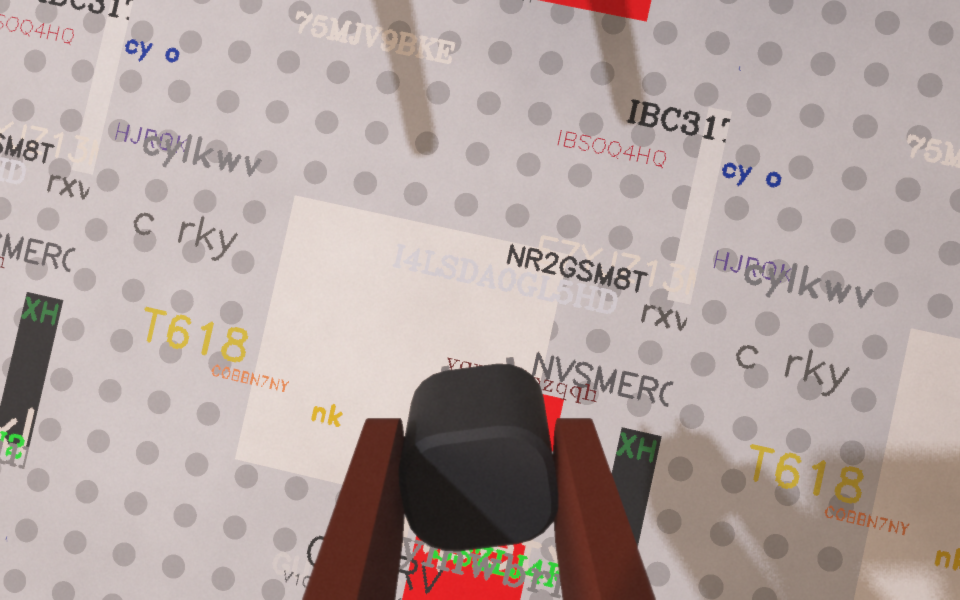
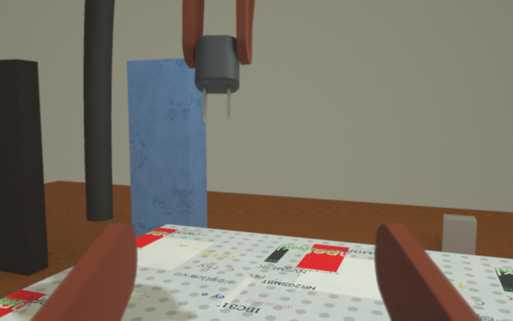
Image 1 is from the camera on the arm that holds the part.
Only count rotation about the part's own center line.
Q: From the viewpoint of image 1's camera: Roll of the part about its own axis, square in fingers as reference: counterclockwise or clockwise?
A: Counterclockwise
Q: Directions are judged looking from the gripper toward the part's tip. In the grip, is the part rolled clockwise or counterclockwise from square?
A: Counterclockwise
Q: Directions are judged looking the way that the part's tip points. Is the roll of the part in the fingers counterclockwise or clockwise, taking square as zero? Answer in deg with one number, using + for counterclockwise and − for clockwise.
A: 8
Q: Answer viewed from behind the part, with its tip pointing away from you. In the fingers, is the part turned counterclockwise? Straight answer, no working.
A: Yes
